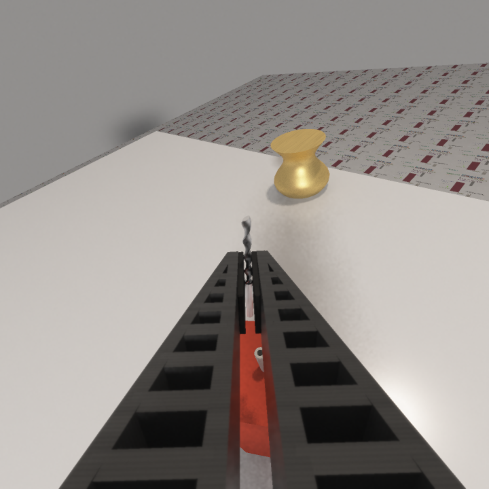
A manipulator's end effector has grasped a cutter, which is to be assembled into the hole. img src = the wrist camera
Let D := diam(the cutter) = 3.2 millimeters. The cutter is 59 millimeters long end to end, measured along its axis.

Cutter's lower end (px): (249, 314)
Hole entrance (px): (260, 352)
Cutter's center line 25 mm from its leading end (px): (248, 283)
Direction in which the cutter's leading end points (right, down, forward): [0.03, 0.70, 0.72]
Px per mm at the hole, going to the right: 1.7
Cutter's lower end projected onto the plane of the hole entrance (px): (265, 353)
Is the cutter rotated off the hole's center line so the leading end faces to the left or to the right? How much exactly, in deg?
9.5 deg left
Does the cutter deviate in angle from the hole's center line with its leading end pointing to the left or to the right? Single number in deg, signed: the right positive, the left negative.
-9.5
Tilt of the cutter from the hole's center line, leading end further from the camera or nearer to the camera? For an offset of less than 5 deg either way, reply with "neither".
Further
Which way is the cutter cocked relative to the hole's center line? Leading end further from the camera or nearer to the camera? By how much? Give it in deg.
6.8 deg further
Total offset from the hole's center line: 3.1 mm
